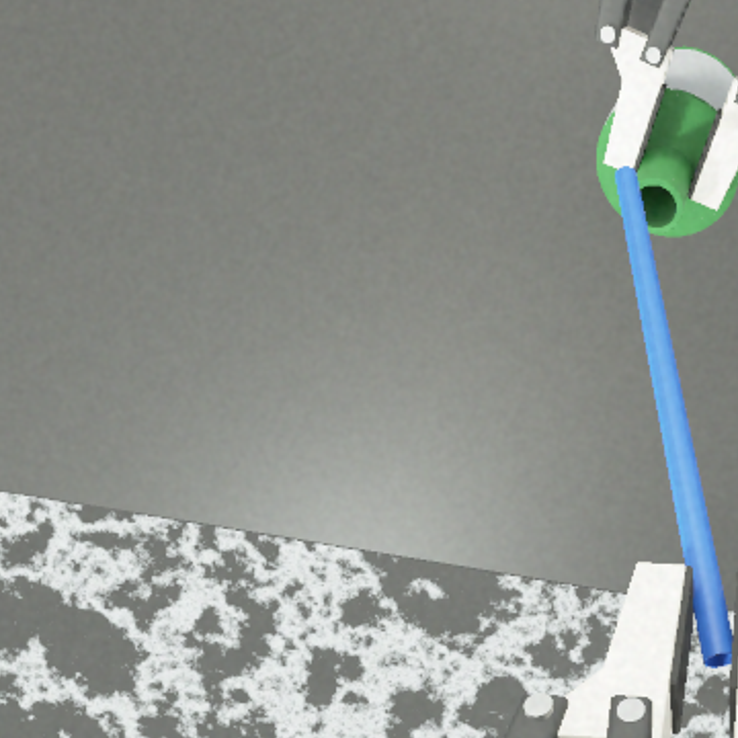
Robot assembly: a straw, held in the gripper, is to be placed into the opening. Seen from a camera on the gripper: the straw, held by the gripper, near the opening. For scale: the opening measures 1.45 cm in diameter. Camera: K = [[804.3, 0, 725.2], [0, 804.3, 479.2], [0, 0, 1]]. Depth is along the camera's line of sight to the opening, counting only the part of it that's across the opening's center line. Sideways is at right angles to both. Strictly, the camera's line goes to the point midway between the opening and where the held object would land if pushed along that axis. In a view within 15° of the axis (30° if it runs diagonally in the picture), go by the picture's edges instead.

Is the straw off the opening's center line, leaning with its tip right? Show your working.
Tip at (625, 175)
50 mm back along its center line: (646, 279)
If it were straight, that would be at (596, 244)
The difference has a component of 59.0 px right
At about 3.76 px/mm, that's 59.0 / 3.76 = 15.7 mm
Its rear end leans asin(15.7 / 50) = 18° that way, so its tip points left
Final answer: no
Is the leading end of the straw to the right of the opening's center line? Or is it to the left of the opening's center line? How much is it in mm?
left, 12.0 mm
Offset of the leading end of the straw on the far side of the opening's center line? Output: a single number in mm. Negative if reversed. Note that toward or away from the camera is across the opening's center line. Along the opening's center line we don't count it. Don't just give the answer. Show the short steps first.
Tip at (625, 175), opening at (654, 206)
Gap along the axis ≈ 6.8 mm
Pushed straight in, it lands at (629, 167)
Its miss has a component of 24.8 px to the near side
Scale that way ≈ 2.96 px/mm
Offset = 24.8 / 2.96 = 8.4 mm
Final answer: -8.4
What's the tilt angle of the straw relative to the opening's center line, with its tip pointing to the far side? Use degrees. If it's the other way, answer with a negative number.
-6
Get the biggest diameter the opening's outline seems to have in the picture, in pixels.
45 px
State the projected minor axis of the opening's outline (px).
41 px
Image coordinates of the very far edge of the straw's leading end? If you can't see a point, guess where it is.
(622, 184)
